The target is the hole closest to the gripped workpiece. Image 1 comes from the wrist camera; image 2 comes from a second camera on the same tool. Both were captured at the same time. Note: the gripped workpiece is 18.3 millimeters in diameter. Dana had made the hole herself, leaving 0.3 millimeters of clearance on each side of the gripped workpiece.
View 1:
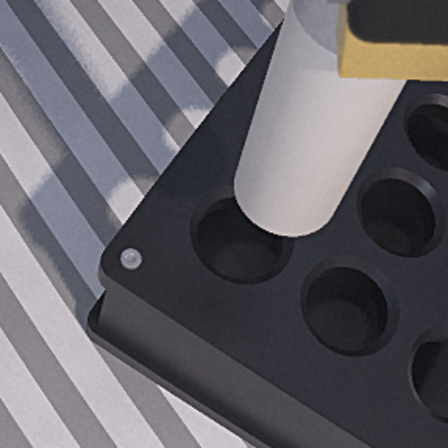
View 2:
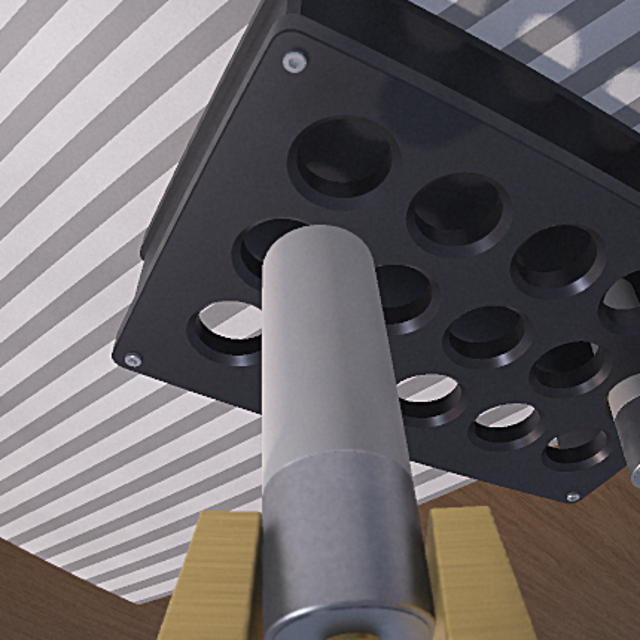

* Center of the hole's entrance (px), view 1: (242, 233)
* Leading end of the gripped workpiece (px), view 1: (285, 190)
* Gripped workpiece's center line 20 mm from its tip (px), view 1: (313, 124)
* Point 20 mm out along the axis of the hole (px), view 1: (269, 192)
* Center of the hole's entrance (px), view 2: (344, 164)
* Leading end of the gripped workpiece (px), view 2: (318, 269)
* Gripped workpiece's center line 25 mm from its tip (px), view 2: (327, 378)
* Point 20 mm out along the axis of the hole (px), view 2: (346, 229)
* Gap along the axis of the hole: 31 mm
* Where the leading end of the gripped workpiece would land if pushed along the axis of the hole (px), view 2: (319, 165)
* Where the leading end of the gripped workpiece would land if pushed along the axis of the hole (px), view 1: (242, 255)

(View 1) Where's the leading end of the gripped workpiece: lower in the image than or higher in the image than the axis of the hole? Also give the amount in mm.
5 mm lower

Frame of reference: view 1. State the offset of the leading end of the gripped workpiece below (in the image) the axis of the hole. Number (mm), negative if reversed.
5

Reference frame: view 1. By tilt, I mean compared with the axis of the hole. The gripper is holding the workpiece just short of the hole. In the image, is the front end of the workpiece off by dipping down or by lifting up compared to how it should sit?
down

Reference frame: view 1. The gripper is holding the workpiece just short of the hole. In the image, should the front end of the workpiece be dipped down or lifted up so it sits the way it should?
up

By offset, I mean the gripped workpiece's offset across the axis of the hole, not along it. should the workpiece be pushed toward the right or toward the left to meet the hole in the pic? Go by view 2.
toward the right

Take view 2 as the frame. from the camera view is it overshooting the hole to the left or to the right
to the left
